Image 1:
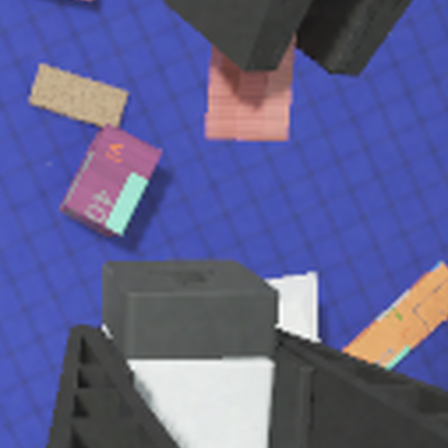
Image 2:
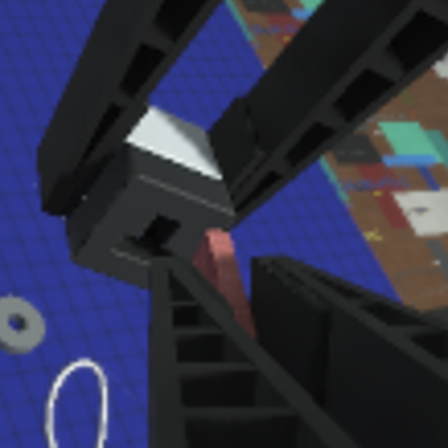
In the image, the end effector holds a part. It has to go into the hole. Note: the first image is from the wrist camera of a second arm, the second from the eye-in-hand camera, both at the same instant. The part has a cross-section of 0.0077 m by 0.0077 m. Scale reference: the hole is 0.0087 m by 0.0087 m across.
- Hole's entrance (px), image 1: [185, 274]
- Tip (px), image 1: [254, 140]
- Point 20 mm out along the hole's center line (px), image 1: [194, 116]
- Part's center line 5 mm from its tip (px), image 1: [257, 93]
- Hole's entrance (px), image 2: [153, 240]
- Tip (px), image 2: [207, 251]
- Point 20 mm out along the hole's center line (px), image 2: [178, 333]
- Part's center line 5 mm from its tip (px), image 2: [214, 278]
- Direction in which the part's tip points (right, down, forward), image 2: [-0.03, -0.66, 0.75]
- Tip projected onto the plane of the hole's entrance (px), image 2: [180, 169]
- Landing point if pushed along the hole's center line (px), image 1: [243, 299]
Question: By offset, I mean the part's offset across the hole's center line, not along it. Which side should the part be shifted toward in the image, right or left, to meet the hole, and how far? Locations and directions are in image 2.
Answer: Left, 7 mm
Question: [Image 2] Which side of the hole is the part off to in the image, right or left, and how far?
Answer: Right, 7 mm
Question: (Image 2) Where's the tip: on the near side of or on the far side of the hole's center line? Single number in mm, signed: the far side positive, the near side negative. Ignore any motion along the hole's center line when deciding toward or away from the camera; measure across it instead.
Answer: -12
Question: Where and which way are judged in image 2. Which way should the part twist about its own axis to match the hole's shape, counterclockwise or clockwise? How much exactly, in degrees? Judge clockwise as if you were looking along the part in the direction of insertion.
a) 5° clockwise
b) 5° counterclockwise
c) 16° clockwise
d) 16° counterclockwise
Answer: c
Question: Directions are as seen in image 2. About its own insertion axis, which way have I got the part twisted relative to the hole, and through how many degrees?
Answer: Counterclockwise, through 16 degrees.
